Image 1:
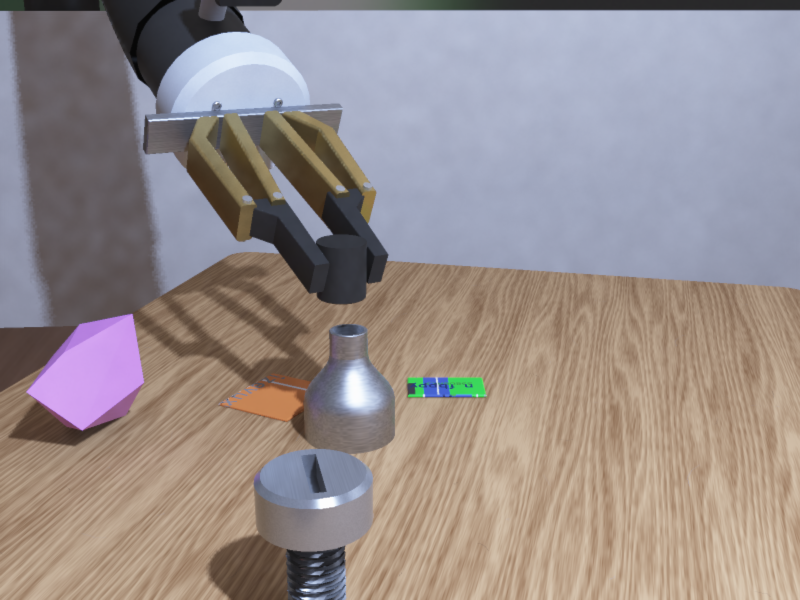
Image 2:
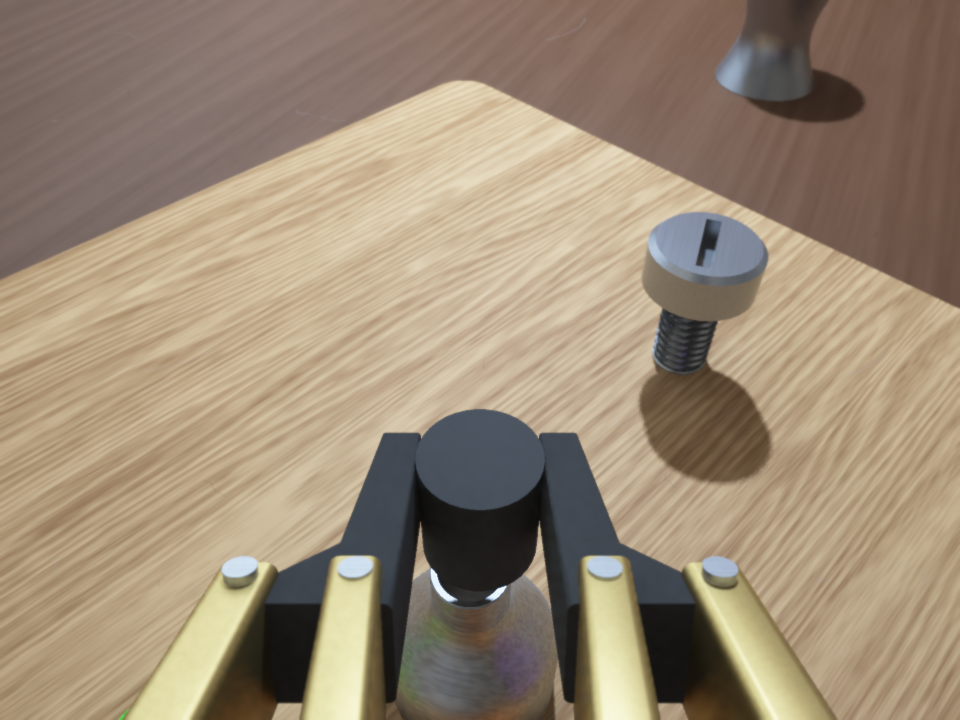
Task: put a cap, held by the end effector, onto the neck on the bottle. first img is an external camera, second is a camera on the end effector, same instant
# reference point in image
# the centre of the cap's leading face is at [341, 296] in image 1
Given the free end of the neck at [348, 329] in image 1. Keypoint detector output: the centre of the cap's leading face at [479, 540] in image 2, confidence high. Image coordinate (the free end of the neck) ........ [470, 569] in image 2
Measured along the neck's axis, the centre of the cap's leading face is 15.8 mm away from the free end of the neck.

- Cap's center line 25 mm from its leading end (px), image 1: [341, 243]
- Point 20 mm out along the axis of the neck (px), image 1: [347, 288]
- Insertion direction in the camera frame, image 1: [0.00, 0.95, 0.31]
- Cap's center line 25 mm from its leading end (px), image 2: [480, 460]
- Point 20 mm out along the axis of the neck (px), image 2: [469, 519]
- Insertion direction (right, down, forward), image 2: [0.00, 0.70, 0.72]
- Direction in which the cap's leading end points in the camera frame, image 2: [0.00, 0.73, 0.69]
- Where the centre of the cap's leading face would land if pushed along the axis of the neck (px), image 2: [479, 579]
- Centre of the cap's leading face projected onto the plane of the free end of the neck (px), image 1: [342, 329]
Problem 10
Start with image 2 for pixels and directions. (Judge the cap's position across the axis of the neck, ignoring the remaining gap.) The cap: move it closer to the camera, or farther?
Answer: Farther
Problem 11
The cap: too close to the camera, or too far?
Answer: Too close
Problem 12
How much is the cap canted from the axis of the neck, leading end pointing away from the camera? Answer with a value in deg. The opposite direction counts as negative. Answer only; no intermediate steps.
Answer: -2
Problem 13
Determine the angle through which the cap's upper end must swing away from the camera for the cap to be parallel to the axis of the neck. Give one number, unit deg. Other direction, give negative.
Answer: -2
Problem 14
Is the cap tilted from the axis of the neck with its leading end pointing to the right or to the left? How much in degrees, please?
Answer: 0°
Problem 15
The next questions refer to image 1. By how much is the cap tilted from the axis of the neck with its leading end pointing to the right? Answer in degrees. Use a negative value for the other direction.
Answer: -1
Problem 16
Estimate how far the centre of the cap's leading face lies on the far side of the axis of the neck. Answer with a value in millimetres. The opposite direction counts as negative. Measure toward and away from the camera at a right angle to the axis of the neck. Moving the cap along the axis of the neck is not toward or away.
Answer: +1.1
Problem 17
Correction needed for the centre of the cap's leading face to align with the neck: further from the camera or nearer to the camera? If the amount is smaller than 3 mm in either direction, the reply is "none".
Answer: none
